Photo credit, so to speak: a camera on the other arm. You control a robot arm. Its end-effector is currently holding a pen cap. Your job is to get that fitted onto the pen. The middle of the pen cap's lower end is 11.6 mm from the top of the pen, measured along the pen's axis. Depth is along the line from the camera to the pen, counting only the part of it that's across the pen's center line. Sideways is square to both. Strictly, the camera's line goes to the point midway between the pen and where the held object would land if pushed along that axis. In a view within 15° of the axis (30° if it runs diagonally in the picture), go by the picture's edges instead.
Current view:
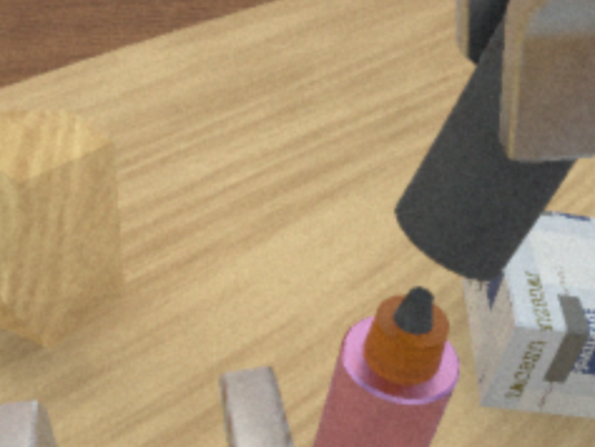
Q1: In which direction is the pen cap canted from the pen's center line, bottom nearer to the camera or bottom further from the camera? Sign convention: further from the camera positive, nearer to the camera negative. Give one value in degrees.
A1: -10
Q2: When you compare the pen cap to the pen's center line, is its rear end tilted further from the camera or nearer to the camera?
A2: Further
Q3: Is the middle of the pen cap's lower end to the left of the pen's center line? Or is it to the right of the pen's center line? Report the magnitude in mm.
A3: Right, 1.5 mm
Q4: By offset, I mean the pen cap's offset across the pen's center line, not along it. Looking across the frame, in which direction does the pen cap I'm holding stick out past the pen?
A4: To the right.
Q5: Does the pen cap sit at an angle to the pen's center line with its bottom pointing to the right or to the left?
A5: Left
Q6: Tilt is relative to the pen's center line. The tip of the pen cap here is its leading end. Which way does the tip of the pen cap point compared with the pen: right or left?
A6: Left
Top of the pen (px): (421, 295)
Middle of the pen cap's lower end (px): (448, 239)
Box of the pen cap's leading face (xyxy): [393, 200, 500, 282]
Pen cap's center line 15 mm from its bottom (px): (497, 161)
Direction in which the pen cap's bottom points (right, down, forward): [-0.32, 0.77, 0.55]
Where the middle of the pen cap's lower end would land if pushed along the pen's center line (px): (430, 295)
